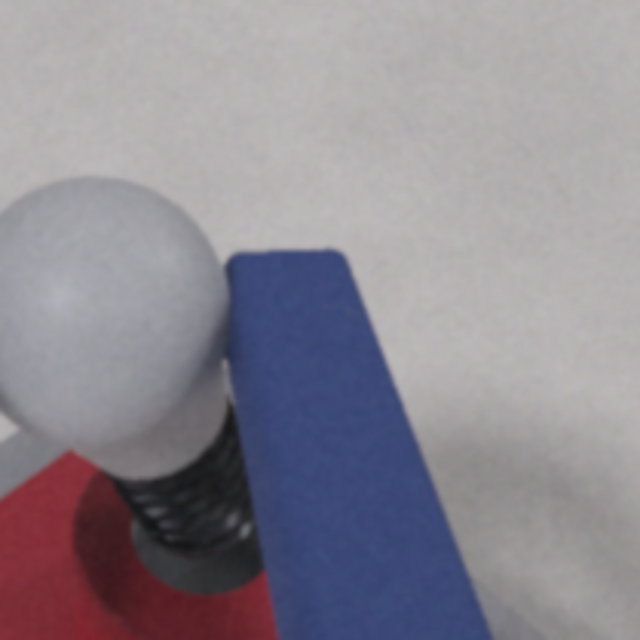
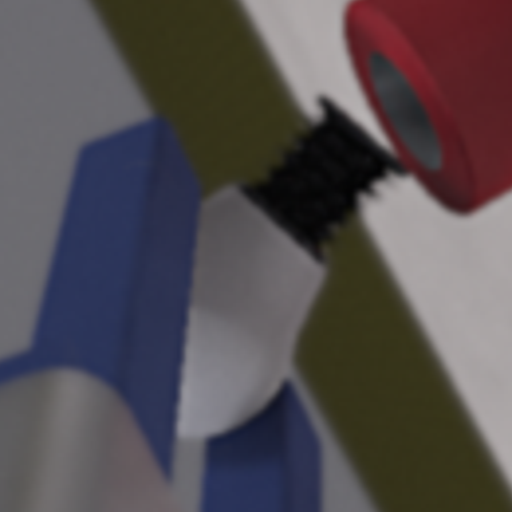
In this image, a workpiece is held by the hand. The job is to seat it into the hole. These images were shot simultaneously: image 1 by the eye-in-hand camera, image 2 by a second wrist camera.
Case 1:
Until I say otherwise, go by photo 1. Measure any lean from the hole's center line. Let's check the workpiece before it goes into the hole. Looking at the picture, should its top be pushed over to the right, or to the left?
Right
